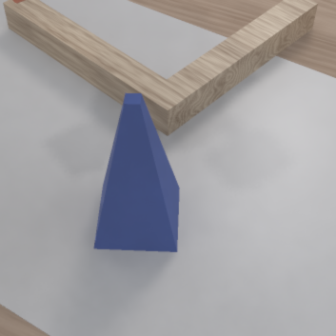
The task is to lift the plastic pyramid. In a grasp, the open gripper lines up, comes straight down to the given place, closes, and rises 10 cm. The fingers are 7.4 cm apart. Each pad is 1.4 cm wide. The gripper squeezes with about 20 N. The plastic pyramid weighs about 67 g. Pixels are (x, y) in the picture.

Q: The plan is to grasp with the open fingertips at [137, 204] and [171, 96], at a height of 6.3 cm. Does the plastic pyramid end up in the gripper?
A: Yes.
